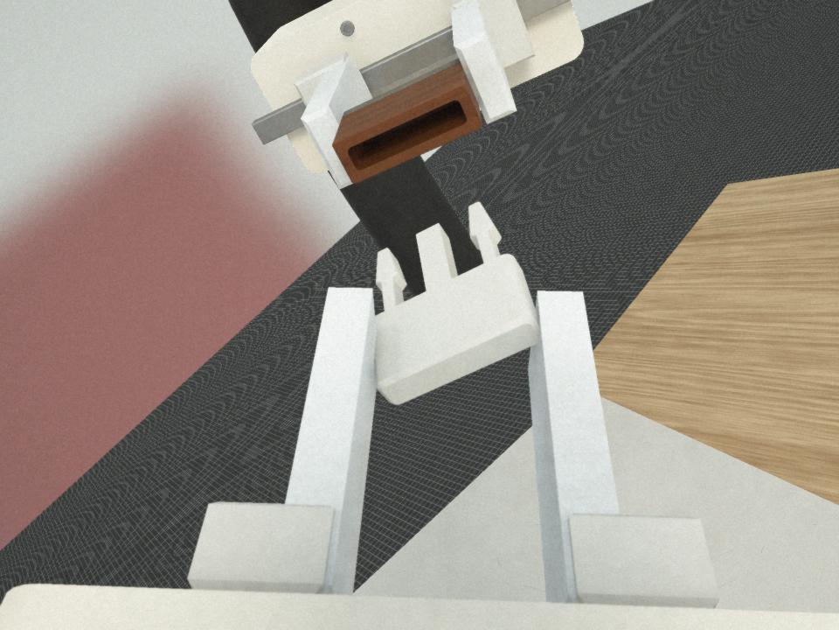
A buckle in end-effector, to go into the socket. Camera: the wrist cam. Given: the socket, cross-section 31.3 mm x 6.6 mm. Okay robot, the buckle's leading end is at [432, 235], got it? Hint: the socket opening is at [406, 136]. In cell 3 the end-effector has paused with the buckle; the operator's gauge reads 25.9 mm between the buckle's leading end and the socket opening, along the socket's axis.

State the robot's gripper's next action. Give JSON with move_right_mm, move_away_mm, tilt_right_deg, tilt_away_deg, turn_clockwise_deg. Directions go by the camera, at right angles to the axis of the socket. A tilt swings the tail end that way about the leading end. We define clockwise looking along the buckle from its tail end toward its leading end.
{"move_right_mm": -7.7, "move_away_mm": -14.7, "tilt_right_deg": -8, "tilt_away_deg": -11, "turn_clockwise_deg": 4}

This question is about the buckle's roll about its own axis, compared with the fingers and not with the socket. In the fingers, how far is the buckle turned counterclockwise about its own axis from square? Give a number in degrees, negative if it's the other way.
27

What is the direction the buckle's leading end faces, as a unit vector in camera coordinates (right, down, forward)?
[-0.11, -0.68, 0.73]

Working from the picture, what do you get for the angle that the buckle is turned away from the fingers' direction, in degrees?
9°

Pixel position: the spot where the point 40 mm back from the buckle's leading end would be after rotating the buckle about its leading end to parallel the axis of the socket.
[430, 327]
